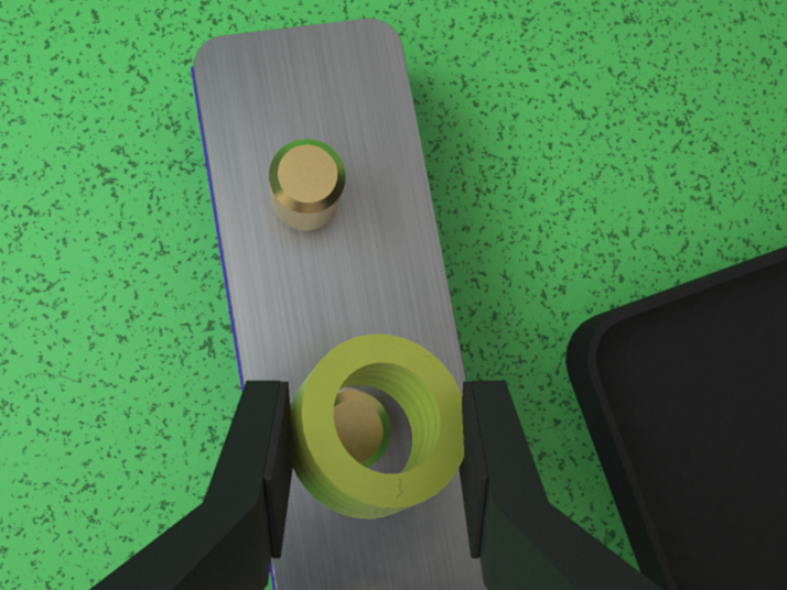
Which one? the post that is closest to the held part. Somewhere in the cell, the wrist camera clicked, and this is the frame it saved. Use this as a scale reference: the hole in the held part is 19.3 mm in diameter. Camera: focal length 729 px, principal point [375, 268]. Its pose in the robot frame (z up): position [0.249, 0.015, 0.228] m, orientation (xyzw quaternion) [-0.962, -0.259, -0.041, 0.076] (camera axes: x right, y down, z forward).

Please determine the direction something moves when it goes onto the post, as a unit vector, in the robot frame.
[0.00, 0.00, -1.00]
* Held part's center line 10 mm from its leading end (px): [381, 421]
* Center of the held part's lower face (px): [364, 434]
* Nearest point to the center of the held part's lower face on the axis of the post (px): [361, 441]
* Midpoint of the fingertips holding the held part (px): [375, 420]
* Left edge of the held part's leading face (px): [285, 431]
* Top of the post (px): [352, 431]

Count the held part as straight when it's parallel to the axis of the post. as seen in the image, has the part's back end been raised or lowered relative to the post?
it's been raised.

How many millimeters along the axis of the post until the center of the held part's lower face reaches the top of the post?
Hard to tell from nearly end-on: about 7 to 23 mm. A side view would help.
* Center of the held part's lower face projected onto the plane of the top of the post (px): [354, 425]

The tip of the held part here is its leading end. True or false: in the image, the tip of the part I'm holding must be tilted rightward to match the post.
True

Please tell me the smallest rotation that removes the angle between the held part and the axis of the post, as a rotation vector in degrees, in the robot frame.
[22, -1, 0]
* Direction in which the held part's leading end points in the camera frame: [-0.31, 0.42, 0.85]
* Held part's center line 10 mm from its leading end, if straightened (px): [370, 440]

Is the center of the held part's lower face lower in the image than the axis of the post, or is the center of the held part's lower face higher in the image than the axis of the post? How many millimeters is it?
1.2 mm higher

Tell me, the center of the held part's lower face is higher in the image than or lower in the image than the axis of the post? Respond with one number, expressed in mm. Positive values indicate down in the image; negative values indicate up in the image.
-1.2

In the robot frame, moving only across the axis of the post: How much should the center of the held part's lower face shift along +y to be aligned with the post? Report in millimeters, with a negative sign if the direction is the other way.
-1.3
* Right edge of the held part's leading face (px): [438, 437]
